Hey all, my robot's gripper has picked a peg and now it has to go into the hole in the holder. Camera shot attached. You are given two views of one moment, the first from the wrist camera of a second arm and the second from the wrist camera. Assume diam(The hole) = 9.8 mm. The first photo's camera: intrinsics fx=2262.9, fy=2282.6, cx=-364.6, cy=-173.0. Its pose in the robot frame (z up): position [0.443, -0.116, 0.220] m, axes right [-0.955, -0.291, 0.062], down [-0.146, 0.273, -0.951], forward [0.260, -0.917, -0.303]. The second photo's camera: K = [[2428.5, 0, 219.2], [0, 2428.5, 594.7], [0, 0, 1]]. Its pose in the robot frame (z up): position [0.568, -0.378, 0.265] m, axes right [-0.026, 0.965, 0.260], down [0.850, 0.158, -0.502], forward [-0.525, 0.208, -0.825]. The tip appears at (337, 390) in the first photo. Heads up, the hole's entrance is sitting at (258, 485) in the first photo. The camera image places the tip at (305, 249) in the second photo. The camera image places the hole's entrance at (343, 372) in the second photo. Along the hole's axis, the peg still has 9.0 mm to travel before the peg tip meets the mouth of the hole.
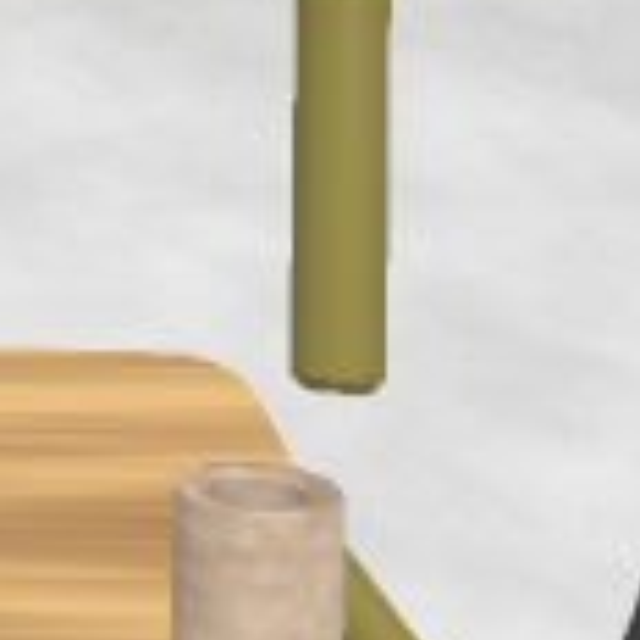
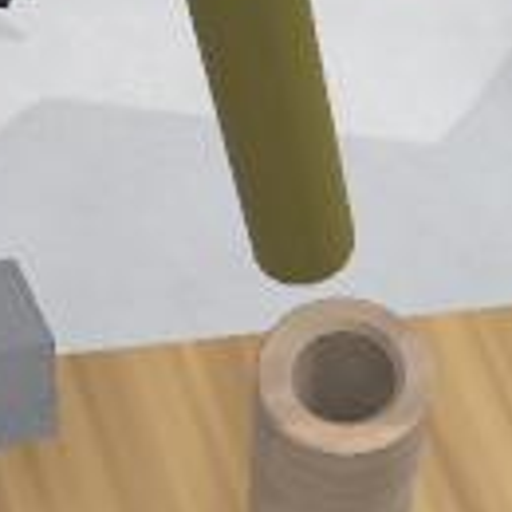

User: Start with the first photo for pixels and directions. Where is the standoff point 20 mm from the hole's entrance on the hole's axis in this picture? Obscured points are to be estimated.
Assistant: (262, 284)
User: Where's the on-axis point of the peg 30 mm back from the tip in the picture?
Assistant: (341, 88)
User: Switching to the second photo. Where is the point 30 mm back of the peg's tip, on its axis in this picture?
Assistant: (258, 45)
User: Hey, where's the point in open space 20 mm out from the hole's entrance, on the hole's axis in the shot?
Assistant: (356, 255)
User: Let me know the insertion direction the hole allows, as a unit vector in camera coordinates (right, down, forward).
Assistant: [-0.01, 0.41, 0.91]
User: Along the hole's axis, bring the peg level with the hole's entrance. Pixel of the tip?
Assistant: (301, 302)
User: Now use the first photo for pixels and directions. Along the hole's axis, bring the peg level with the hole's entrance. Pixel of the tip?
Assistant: (335, 480)
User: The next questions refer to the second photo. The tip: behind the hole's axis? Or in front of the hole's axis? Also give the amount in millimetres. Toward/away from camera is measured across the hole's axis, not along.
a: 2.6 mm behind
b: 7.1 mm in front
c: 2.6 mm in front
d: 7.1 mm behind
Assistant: d
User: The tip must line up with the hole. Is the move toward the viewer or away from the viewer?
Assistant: Toward
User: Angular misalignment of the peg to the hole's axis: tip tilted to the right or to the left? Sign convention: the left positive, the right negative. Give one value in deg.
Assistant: -9
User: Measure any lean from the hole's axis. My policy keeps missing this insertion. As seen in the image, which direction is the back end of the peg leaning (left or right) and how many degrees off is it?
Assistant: Left, 9 degrees
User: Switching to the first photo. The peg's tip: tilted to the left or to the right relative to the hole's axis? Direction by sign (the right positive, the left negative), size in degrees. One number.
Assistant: 0
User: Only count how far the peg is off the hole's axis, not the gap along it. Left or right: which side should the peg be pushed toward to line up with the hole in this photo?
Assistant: left
